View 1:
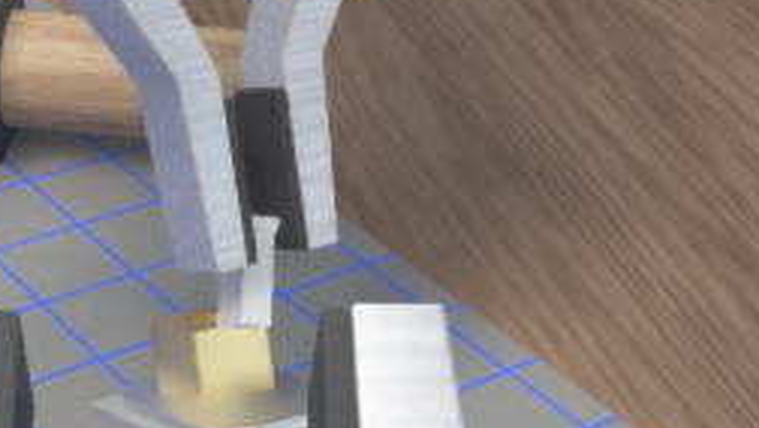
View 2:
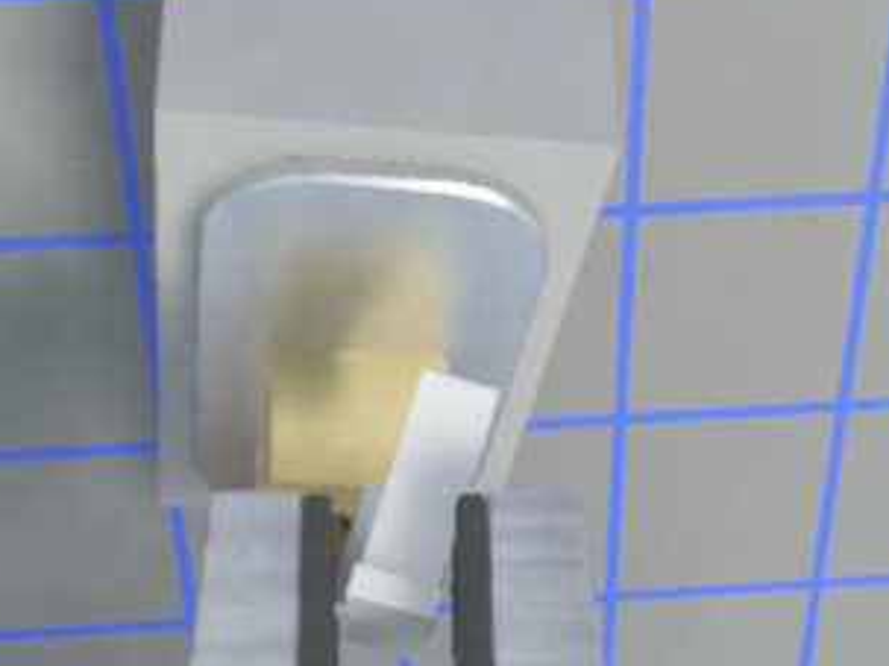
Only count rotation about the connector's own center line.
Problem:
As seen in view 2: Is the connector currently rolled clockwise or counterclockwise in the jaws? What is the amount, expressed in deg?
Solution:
4 deg clockwise

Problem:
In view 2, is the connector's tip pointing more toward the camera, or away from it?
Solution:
away
